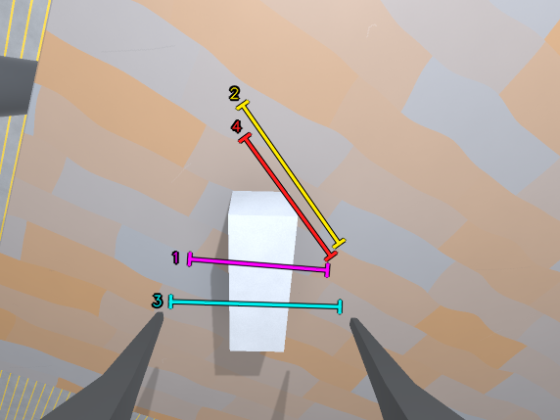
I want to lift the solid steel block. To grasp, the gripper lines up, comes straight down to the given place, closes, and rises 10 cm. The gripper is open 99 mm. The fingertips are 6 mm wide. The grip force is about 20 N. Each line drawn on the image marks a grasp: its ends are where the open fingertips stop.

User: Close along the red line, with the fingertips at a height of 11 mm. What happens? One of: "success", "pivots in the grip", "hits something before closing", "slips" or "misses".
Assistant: slips
